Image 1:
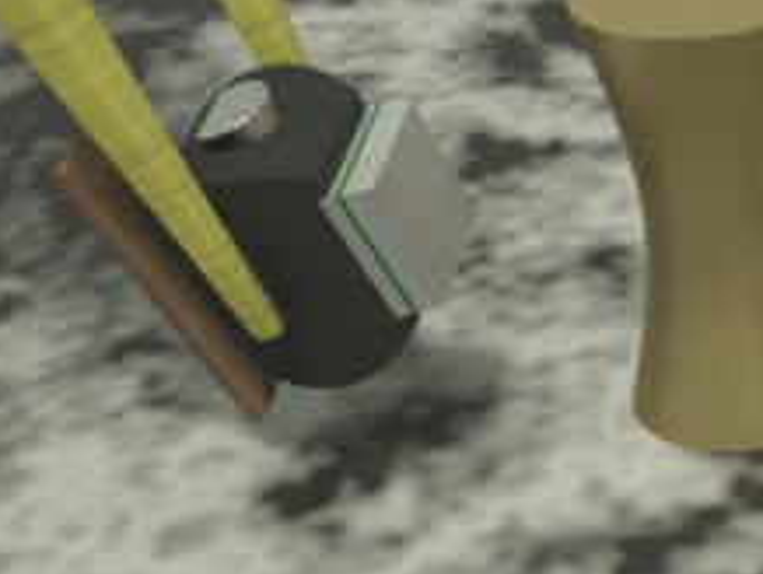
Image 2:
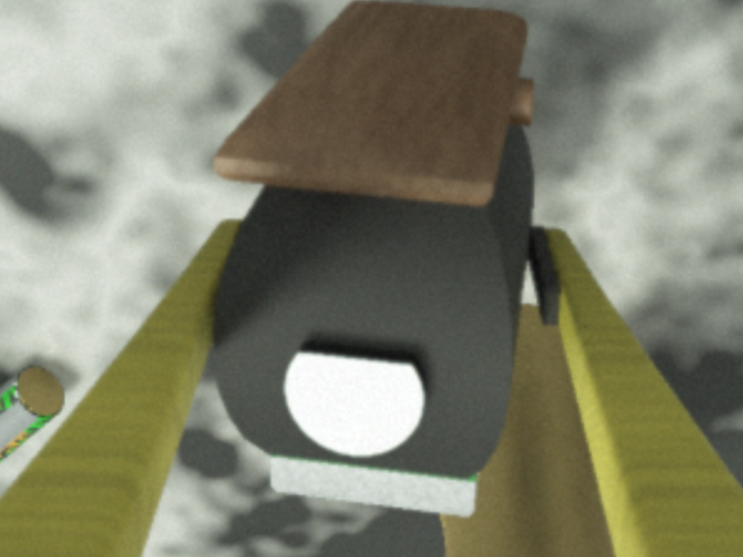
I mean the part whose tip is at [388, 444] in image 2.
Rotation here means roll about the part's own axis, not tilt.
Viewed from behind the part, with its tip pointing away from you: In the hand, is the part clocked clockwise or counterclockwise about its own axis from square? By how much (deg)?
9° clockwise
